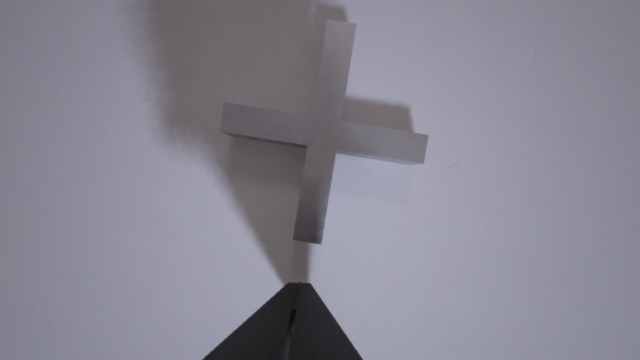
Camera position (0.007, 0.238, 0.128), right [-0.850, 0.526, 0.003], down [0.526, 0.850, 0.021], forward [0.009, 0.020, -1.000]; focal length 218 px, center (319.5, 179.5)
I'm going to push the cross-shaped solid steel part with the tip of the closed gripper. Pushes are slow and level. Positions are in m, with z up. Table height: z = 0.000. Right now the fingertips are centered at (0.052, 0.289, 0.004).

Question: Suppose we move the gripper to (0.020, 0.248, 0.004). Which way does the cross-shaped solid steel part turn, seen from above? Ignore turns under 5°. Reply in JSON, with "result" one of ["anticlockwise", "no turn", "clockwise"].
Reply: {"result": "no turn"}

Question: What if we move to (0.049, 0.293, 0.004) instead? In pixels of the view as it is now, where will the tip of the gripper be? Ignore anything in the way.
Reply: (307, 297)
